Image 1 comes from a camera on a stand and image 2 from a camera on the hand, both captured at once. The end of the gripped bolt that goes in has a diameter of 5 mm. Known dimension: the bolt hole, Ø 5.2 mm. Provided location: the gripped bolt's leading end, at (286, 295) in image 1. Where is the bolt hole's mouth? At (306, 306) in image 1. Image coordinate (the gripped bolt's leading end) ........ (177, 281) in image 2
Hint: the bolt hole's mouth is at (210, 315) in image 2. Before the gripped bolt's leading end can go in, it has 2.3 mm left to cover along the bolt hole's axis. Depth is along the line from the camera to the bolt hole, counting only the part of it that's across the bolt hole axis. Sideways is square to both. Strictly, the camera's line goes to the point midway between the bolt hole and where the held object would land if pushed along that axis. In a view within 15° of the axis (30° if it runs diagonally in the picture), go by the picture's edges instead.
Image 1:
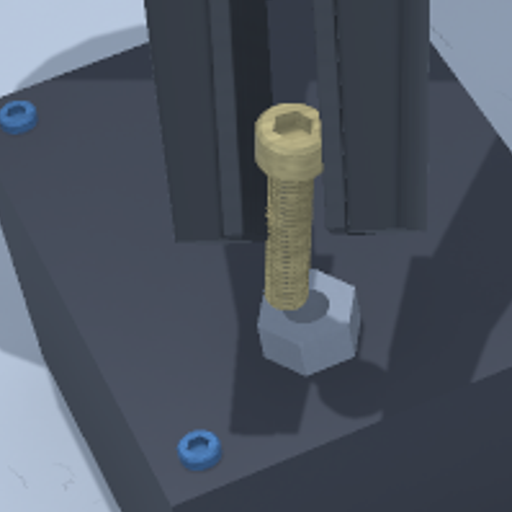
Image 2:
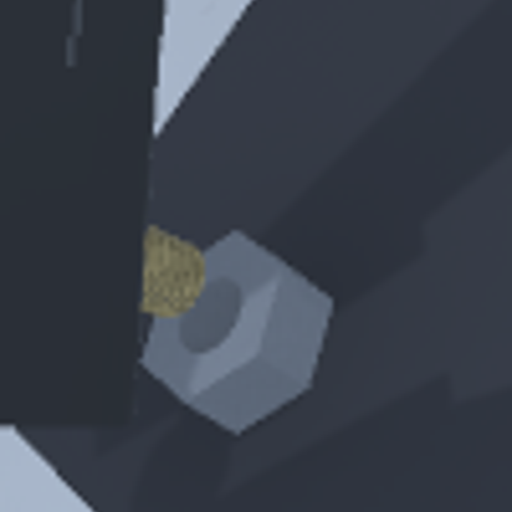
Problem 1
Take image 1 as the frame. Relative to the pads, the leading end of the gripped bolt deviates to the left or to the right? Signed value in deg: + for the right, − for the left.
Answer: -15

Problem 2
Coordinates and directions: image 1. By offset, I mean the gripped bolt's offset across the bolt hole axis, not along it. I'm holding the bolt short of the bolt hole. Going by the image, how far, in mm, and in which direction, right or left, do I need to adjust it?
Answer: 1.9 mm, right

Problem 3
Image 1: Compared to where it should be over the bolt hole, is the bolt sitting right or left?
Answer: left

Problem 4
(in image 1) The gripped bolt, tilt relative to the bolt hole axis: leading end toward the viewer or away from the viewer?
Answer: away

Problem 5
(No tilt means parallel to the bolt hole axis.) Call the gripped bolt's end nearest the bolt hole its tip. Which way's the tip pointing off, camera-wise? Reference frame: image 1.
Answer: Away from the camera.

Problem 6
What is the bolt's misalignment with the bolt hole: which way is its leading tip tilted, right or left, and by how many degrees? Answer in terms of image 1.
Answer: Left, 10 degrees
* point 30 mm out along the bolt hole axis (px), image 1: (264, 100)
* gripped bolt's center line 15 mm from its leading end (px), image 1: (290, 198)
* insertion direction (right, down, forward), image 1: [0.10, 0.63, 0.77]
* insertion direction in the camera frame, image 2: [0.71, 0.36, 0.61]
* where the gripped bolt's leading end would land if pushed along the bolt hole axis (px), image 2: (201, 297)
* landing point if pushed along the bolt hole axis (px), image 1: (289, 309)

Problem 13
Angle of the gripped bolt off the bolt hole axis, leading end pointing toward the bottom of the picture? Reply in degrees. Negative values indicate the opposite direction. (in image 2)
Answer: -7
